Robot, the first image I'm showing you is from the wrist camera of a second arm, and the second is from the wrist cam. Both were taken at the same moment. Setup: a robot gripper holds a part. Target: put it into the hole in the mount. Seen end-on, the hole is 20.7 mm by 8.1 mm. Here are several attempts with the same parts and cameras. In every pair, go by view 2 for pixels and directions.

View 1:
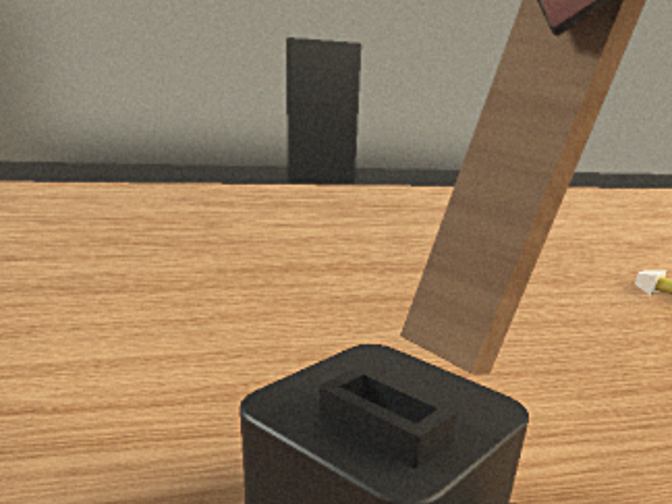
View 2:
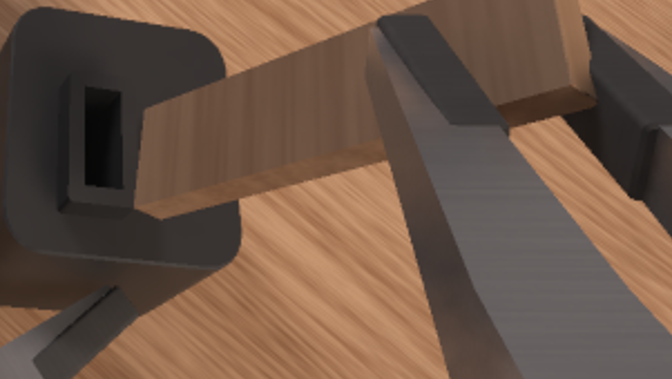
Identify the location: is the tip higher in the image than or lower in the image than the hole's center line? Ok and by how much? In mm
lower, 9 mm
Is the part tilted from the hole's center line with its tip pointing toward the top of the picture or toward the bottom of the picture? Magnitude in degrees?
up, 4°
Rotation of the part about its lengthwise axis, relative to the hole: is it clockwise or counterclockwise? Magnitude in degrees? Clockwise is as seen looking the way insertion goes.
clockwise, 8°
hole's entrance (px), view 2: (103, 136)

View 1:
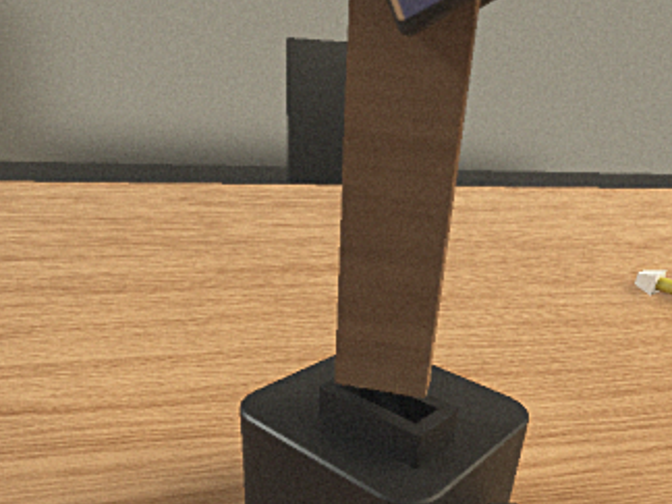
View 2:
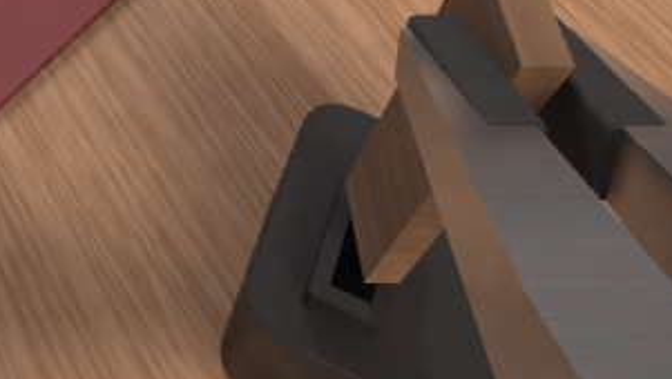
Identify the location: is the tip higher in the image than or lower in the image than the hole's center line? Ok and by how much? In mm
higher, 2 mm
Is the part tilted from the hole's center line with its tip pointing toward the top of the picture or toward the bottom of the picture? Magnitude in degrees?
0°
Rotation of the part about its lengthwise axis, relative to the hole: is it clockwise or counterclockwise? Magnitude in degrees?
counterclockwise, 26°
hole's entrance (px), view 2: (364, 244)
